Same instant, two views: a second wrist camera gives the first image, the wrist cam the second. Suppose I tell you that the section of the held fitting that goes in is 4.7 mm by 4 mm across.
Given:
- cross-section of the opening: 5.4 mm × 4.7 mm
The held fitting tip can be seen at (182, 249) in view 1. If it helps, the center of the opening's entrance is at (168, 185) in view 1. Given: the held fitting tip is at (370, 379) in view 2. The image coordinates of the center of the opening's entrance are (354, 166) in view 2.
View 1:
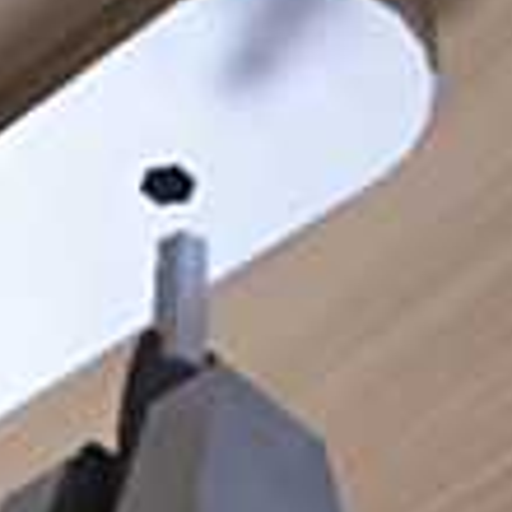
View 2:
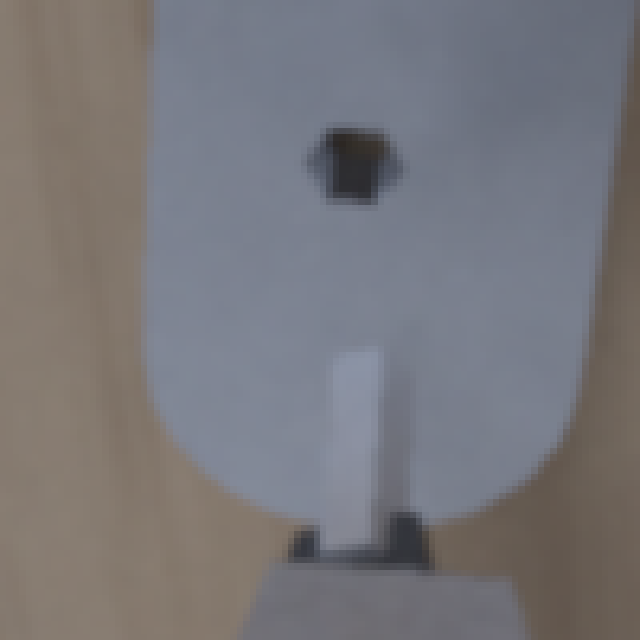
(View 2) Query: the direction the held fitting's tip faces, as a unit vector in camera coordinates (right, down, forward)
[0.10, -0.70, 0.70]
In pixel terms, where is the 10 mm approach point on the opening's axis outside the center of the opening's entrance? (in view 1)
(162, 268)
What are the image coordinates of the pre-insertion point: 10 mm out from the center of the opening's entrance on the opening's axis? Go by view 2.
(339, 280)
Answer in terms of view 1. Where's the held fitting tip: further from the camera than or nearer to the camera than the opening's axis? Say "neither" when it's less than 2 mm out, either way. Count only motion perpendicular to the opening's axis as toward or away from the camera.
Nearer
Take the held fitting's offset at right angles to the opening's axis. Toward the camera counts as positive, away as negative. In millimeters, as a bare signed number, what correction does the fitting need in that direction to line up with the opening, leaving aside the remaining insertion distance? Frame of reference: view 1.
-4.5
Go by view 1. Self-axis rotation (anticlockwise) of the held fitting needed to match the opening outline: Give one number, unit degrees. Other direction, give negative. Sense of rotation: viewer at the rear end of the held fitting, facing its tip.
-19
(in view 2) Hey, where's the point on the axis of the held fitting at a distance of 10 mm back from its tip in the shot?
(361, 514)
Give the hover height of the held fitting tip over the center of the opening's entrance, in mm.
12.3
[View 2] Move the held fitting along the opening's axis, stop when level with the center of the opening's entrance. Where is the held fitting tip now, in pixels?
(387, 236)
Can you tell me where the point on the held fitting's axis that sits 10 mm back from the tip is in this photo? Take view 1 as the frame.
(178, 336)
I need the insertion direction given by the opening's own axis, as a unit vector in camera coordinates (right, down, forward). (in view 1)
[0.11, -0.74, 0.66]
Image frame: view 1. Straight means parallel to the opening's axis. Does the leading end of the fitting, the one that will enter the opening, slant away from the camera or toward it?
away
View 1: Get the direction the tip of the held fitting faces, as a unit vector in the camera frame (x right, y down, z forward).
[0.10, -0.70, 0.70]
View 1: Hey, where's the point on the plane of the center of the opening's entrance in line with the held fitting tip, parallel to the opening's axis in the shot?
(189, 146)
